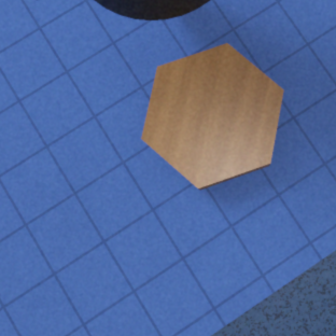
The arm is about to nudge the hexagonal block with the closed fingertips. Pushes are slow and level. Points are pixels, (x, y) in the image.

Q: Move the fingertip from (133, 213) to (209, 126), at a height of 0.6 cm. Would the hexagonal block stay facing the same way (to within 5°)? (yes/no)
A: yes
